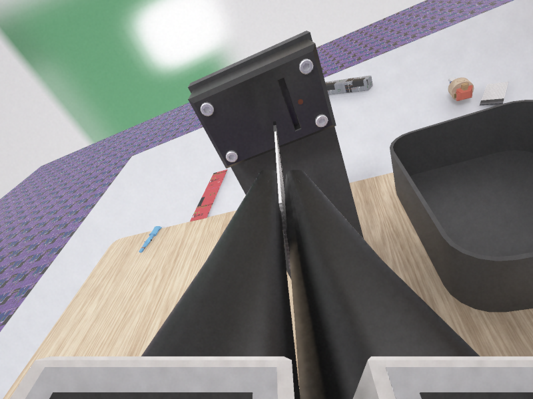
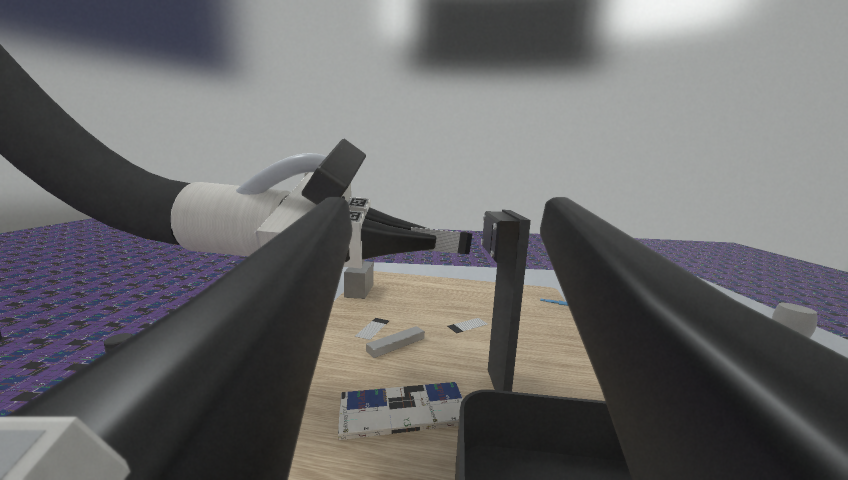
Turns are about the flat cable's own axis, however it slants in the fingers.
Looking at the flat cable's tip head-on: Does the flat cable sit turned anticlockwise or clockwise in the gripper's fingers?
clockwise
